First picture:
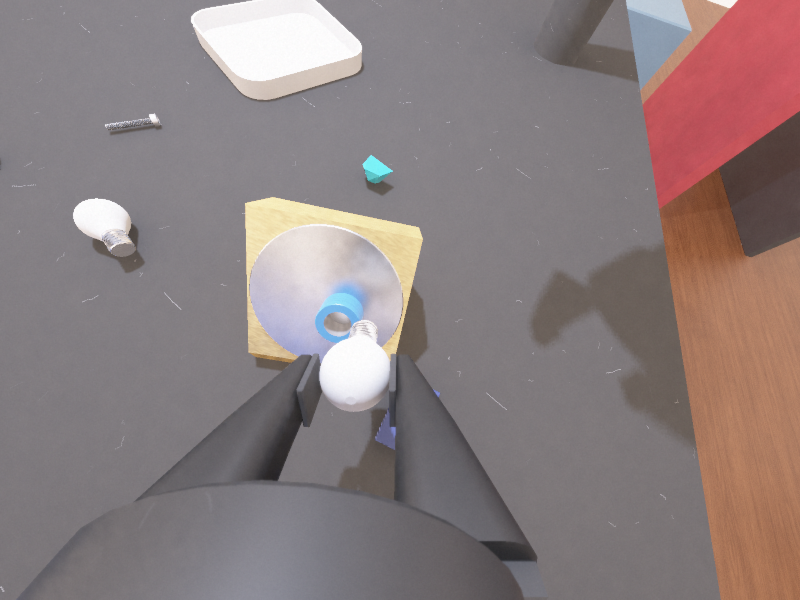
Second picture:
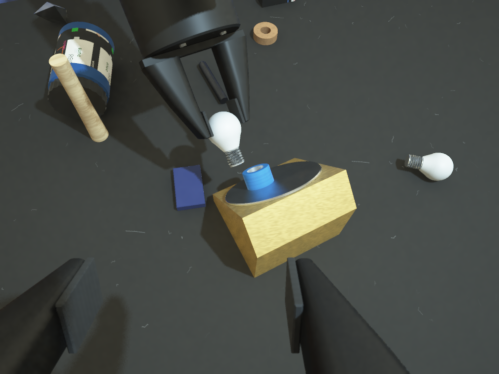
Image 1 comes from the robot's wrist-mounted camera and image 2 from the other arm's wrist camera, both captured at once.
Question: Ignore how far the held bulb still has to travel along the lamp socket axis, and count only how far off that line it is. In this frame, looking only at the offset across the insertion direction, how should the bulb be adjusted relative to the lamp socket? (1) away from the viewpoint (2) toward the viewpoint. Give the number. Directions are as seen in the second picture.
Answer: 1
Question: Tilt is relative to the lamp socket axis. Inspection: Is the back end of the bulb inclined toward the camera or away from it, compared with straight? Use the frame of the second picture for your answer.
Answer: The back end is inclined 2° away from the camera.
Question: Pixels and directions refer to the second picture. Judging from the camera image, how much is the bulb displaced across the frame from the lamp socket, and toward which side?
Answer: 13.2 mm toward the left
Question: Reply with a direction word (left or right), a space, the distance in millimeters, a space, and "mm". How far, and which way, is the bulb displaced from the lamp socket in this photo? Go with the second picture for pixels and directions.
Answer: left 13.2 mm
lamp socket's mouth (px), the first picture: (337, 324)
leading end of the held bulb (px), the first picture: (364, 331)
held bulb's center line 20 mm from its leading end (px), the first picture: (359, 356)
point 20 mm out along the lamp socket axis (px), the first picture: (329, 345)
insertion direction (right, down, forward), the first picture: [0.00, -0.42, 0.91]
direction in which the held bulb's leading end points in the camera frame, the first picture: [0.00, -0.46, 0.89]
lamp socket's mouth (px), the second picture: (255, 168)
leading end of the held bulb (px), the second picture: (237, 164)
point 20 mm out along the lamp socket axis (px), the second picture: (247, 147)
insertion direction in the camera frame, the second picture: [0.33, 0.90, 0.28]
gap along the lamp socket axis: 11.8 mm
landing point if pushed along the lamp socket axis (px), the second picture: (241, 176)
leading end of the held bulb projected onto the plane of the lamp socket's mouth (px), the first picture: (367, 319)
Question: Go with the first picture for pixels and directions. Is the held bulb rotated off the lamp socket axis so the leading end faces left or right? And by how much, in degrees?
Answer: 1° left
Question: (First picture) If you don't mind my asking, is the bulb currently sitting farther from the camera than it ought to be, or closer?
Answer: closer
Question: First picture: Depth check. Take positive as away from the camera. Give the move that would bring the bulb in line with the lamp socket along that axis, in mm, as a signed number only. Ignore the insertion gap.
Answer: +8.0
